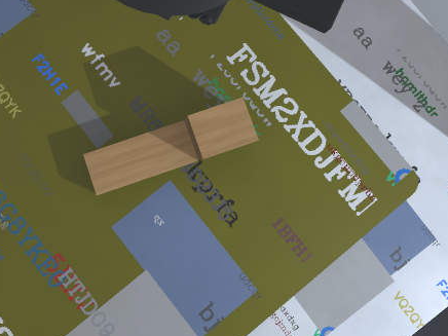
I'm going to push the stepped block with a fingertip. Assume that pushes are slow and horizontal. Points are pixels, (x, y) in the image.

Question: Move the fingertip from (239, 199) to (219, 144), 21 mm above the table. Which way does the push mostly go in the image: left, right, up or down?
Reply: up

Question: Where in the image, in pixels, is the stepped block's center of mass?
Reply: (184, 142)

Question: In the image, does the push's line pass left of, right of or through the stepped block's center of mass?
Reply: Right of it

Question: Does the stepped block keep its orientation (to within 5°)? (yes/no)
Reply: no
